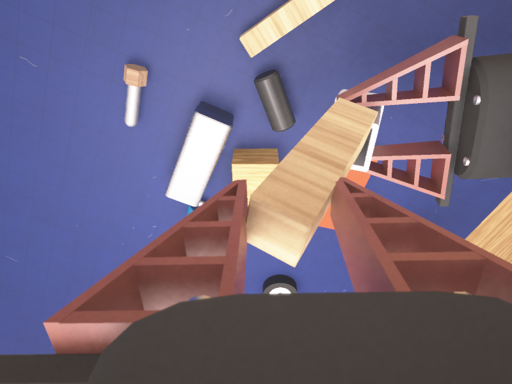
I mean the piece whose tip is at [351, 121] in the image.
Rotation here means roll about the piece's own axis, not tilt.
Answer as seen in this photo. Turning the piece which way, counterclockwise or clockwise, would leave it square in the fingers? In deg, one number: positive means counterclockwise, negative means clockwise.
13
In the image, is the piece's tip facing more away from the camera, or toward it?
away
